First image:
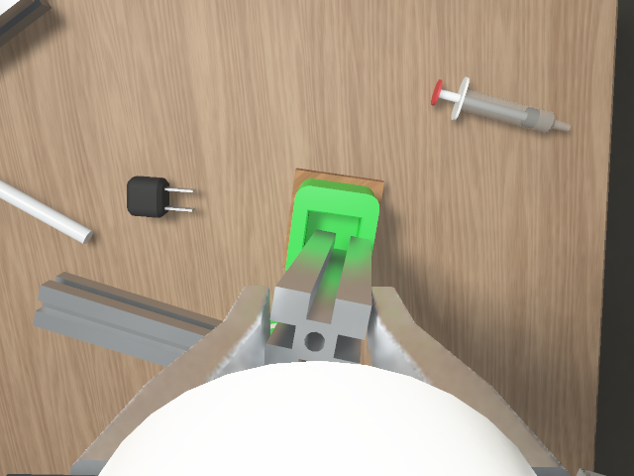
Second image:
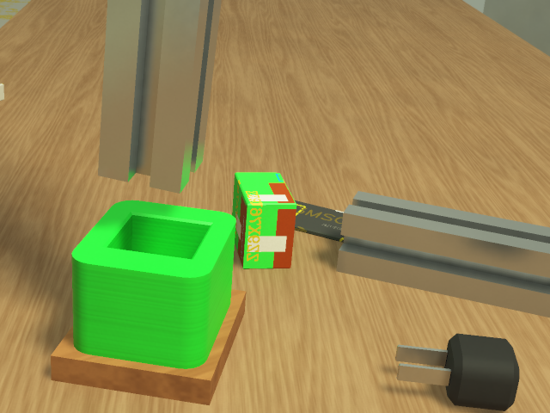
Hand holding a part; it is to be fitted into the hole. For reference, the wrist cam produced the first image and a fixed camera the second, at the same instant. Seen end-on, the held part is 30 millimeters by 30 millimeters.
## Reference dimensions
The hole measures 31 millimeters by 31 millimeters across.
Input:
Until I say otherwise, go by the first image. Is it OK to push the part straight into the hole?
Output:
No. Tilt the part's rear end 3.9° right and 4.0° down in the image, pivoting on its leading end. Move the part 4.3 mm left and 5.7 mm up in the image. Then push it straight in.
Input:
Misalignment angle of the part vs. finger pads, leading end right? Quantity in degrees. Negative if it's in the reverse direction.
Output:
5.6
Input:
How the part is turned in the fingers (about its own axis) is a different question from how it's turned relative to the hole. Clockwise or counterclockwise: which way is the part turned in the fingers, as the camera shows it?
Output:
clockwise
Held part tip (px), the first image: (338, 261)
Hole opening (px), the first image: (331, 240)
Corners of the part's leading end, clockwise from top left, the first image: (316, 229), (371, 239), (360, 292), (307, 281)
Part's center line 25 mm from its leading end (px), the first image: (335, 271)
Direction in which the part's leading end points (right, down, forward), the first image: [0.12, -0.16, 0.98]
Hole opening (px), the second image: (160, 234)
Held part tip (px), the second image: (152, 168)
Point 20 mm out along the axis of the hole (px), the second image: (161, 183)
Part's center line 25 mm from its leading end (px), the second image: (157, 103)
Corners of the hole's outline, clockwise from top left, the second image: (132, 212), (210, 223), (191, 258), (105, 246)
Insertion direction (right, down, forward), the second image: [-0.08, 0.92, 0.39]
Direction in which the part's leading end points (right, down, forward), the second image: [-0.14, 0.88, 0.45]
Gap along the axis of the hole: 23.6 mm
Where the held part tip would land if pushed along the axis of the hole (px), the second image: (150, 227)
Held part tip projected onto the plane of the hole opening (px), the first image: (338, 250)
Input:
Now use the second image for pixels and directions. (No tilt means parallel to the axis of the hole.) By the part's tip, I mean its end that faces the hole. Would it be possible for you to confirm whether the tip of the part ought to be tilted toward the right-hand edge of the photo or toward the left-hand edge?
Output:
It ought to be tilted toward the right-hand edge.
